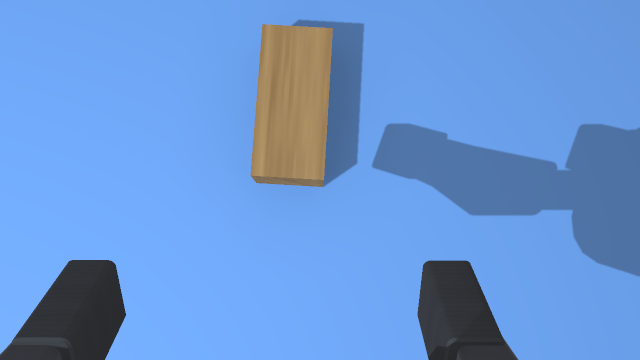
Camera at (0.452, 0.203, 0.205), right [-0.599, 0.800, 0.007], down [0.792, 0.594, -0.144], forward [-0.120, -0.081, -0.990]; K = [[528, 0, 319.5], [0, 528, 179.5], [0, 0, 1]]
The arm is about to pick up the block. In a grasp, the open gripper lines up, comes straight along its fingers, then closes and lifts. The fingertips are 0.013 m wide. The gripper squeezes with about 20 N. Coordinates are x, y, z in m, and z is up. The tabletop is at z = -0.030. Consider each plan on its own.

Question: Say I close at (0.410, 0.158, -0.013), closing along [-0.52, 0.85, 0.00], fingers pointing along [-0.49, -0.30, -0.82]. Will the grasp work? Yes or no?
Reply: Yes

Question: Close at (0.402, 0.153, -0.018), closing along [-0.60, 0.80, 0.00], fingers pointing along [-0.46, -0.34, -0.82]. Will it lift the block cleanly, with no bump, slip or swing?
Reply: Yes.

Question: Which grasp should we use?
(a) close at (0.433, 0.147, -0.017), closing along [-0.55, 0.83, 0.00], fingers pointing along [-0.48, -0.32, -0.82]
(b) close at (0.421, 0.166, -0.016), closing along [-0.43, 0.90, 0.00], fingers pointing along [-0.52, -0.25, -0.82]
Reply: (b)

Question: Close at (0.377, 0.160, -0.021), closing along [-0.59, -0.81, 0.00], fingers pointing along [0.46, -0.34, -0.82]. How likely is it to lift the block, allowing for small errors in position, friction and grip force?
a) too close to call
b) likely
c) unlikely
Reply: c

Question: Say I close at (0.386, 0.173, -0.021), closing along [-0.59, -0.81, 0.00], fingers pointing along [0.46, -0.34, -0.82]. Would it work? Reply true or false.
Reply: false

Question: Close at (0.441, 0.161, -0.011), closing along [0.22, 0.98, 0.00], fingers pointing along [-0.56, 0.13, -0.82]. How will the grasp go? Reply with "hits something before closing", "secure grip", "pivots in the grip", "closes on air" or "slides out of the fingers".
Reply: slides out of the fingers

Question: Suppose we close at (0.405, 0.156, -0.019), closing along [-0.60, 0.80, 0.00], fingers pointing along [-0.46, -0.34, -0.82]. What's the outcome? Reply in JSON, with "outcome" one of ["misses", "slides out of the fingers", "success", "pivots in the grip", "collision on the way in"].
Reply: {"outcome": "success"}

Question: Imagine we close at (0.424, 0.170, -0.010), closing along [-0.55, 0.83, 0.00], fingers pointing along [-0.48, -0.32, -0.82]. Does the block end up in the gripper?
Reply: Yes

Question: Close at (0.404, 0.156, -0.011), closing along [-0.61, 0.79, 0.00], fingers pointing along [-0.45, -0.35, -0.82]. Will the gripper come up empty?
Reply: No.
